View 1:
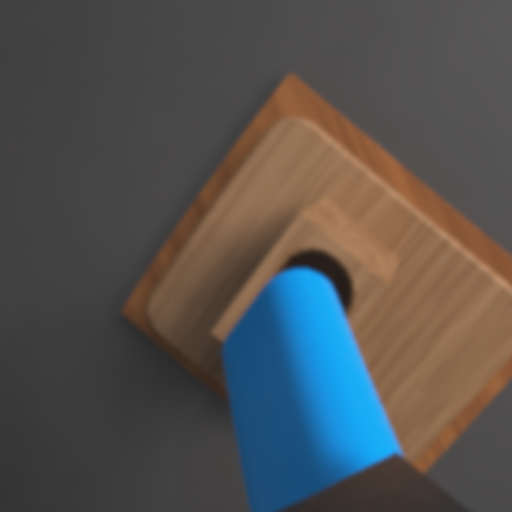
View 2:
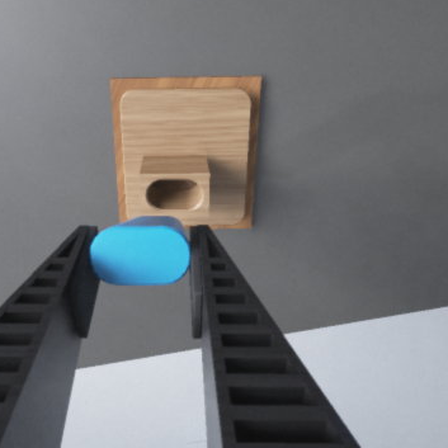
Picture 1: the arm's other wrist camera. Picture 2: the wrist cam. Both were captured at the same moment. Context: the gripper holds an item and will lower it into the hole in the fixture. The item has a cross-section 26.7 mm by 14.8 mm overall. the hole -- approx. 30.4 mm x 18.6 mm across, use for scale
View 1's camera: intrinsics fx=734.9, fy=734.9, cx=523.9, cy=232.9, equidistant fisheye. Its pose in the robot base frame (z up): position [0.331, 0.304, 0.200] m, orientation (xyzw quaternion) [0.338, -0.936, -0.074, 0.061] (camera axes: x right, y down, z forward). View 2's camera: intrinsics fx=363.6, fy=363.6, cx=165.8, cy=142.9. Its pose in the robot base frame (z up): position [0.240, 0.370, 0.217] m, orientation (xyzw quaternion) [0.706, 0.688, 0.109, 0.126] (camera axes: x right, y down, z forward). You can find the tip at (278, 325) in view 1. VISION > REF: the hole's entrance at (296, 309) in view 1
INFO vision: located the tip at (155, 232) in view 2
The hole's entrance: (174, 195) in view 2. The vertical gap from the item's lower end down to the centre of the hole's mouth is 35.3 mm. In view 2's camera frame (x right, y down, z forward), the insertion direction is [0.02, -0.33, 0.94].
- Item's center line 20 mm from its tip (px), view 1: (296, 394)
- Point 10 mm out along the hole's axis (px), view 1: (286, 322)
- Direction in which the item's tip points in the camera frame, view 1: [-0.41, -0.46, 0.78]
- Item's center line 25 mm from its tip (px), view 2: (152, 237)
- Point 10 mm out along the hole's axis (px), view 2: (174, 204)
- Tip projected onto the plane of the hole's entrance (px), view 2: (158, 196)
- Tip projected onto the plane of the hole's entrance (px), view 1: (317, 279)

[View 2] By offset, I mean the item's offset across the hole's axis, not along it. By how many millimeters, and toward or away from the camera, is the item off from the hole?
1 mm away from the camera.

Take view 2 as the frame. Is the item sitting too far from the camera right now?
Yes

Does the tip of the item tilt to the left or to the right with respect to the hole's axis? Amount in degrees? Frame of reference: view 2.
Right, 1°

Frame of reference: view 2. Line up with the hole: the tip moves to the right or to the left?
Right

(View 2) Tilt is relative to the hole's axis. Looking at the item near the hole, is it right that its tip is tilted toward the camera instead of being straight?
No

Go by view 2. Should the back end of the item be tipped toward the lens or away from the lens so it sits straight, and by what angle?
Away from the lens, 28°
